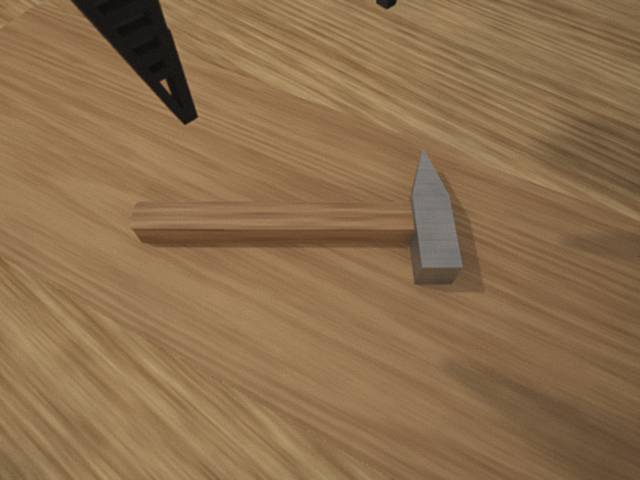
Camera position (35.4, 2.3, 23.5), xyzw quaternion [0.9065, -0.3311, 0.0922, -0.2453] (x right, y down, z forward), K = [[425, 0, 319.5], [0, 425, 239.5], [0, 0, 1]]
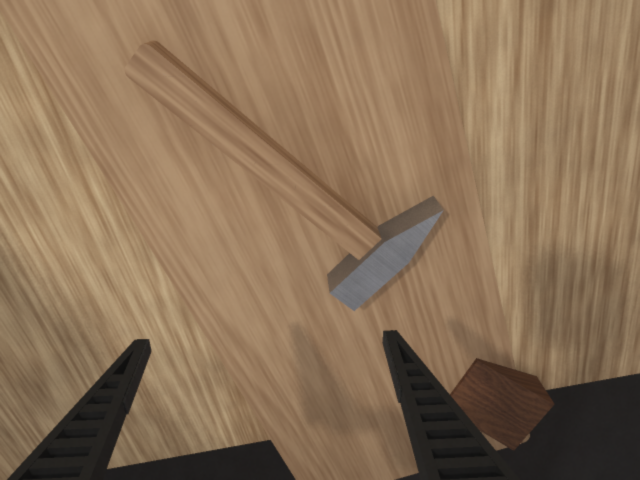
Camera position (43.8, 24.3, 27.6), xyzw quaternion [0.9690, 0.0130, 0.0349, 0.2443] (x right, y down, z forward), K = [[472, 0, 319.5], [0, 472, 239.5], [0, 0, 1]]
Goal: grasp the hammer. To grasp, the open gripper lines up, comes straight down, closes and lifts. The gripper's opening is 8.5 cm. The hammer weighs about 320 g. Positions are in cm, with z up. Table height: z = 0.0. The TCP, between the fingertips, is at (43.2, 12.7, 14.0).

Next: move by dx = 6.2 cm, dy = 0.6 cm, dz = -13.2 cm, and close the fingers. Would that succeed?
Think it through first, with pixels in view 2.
Open fingertips: (307, 191) and (444, 188)
Their height above the table: 0.8 cm
Way in: a finger hits the hammer at (308, 192).
Answer: No
